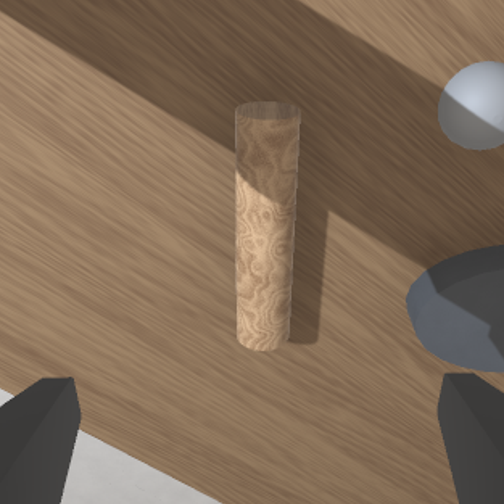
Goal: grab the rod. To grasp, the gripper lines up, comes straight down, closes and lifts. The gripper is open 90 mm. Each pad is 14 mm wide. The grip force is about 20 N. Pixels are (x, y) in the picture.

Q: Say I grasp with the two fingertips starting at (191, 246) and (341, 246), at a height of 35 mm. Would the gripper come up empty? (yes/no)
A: yes
